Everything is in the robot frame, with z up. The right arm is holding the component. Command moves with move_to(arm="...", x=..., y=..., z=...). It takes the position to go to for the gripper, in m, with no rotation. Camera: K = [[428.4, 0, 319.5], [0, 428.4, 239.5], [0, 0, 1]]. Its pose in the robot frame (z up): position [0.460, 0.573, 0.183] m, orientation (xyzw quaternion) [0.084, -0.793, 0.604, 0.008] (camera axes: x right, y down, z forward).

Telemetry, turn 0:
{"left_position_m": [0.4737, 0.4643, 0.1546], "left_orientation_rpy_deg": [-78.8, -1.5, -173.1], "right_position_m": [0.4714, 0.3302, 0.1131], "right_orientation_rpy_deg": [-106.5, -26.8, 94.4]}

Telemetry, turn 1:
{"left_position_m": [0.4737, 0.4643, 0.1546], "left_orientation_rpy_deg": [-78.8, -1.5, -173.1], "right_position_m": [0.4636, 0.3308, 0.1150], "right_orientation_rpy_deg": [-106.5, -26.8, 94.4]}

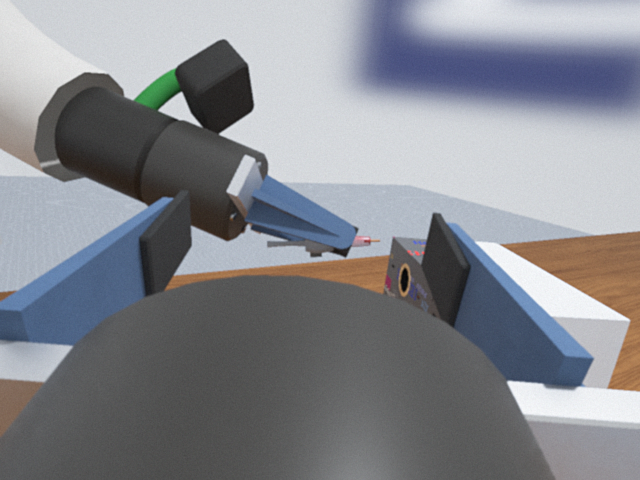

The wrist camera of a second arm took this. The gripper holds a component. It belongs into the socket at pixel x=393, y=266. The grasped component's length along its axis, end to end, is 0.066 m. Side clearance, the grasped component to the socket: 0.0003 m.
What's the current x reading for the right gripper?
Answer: 0.4636 m
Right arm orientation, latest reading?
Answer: [-106.5, -26.8, 94.4]
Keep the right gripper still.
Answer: move_to(arm="right", x=0.4636, y=0.3308, z=0.1150)
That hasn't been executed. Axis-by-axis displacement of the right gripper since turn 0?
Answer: [-0.0078, 0.0006, 0.0019]
